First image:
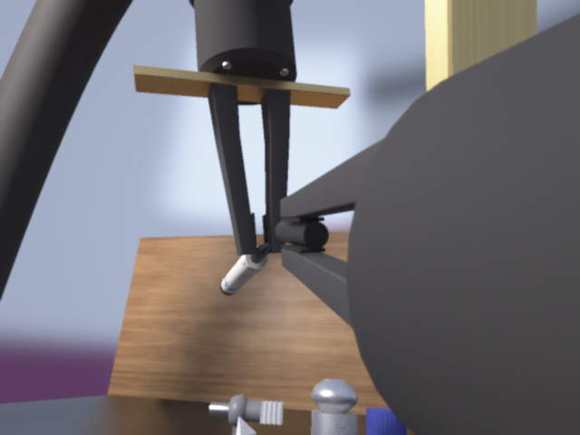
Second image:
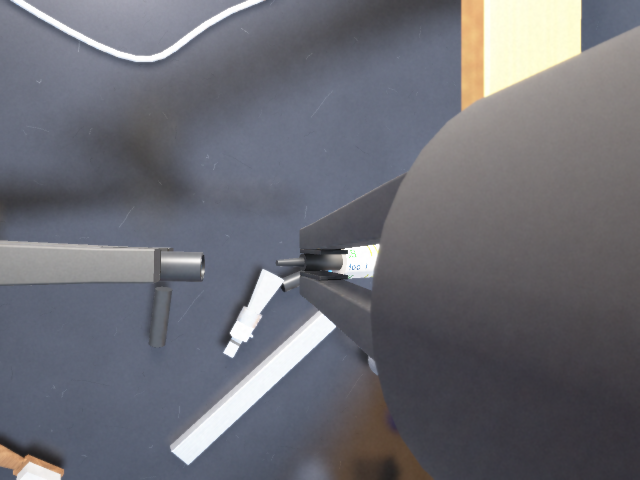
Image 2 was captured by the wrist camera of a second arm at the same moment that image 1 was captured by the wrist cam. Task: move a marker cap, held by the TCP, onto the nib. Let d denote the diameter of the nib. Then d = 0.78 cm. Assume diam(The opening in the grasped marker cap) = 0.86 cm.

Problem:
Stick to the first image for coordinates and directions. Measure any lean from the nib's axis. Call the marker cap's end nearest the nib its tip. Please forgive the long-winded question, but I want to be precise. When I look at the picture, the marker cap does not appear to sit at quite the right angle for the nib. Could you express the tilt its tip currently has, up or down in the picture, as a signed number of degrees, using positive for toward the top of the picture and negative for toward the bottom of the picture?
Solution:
+21°
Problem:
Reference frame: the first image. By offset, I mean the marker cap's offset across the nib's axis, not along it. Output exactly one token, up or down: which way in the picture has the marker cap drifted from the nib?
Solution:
down
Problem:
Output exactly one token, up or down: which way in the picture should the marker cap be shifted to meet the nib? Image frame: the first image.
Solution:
up
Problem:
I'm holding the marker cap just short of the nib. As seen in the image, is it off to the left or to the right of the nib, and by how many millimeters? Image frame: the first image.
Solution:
To the right, 1 mm
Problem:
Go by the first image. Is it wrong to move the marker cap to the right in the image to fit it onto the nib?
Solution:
Yes
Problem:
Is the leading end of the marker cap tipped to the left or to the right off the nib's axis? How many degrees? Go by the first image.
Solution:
Left, 1 degree
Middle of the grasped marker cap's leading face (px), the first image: [285, 231]
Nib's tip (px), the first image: [268, 244]
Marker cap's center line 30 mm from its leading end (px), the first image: [308, 234]
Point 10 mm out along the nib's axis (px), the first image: [273, 239]
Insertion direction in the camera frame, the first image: [-0.31, 0.34, 0.89]
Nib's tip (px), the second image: [276, 263]
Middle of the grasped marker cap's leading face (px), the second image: [203, 266]
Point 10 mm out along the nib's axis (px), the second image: [251, 263]
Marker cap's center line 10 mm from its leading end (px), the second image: [173, 266]
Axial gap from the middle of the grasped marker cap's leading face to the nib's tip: 28 mm
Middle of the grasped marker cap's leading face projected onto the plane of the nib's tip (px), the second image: [275, 264]
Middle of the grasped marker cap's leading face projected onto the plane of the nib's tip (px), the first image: [269, 247]
